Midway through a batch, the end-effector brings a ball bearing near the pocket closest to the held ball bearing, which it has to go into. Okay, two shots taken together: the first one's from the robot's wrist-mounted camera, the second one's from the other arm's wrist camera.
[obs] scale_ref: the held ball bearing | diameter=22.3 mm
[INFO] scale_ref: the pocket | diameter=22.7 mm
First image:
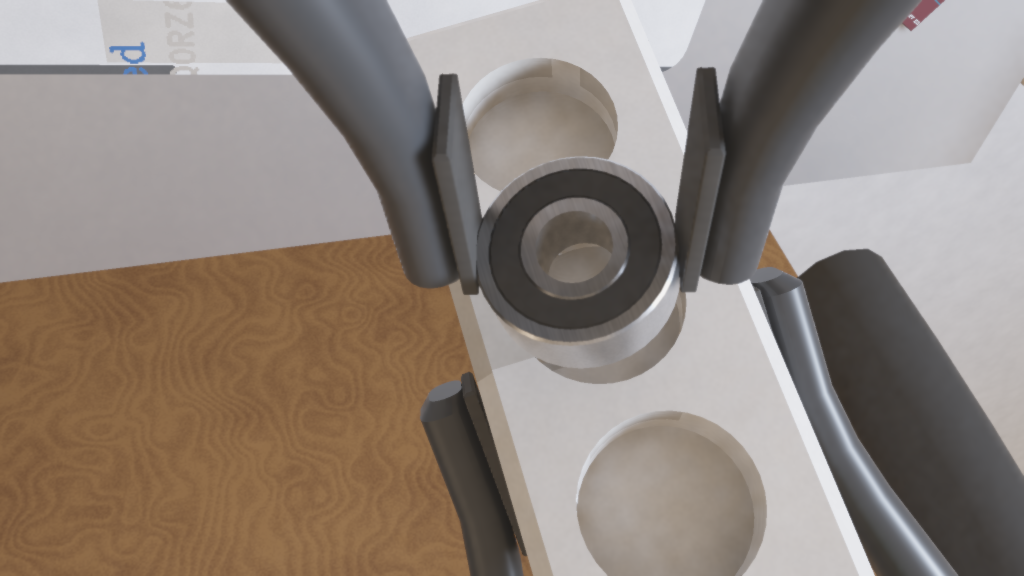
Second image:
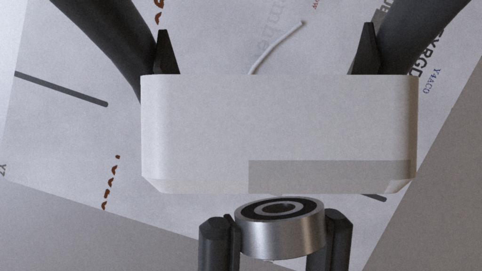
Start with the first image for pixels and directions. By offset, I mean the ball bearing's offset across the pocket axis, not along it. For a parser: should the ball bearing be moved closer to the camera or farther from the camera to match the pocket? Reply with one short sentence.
It should be moved farther from the camera.

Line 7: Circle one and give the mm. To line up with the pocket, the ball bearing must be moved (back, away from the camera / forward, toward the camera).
Back, away from the camera, 2 mm

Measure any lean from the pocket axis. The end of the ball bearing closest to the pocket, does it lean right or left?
It leans right.

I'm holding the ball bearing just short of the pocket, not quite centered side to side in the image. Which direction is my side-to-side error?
Leftward.

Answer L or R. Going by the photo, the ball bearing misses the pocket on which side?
L
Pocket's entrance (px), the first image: (598, 299)
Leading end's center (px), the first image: (583, 276)
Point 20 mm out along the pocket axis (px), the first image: (601, 237)
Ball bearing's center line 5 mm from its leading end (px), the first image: (578, 260)
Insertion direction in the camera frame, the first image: [0.06, 0.36, 0.93]
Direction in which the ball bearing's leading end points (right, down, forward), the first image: [0.18, 0.36, 0.92]
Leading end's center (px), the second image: (278, 208)
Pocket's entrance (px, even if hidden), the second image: (268, 154)
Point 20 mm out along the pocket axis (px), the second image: (268, 234)
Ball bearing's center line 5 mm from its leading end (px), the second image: (280, 227)
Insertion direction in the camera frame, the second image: [0.00, -1.00, -0.06]
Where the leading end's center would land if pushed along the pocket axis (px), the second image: (278, 155)
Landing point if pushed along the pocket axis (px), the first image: (583, 312)
